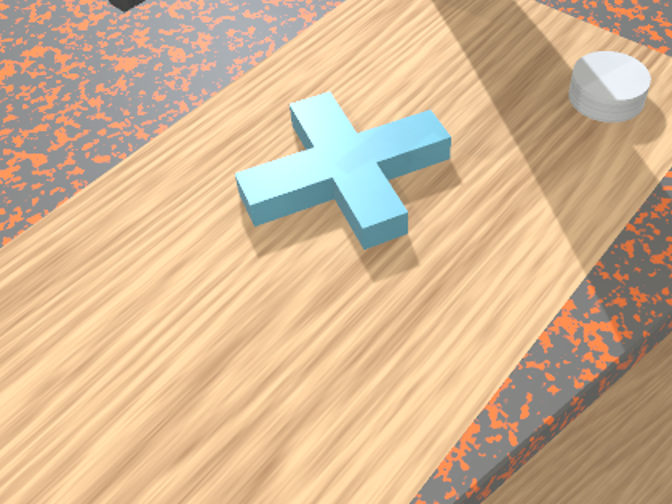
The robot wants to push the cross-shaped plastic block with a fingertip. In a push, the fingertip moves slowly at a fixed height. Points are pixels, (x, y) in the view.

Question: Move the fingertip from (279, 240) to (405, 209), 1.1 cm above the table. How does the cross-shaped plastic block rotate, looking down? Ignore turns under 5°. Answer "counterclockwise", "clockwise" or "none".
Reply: counterclockwise
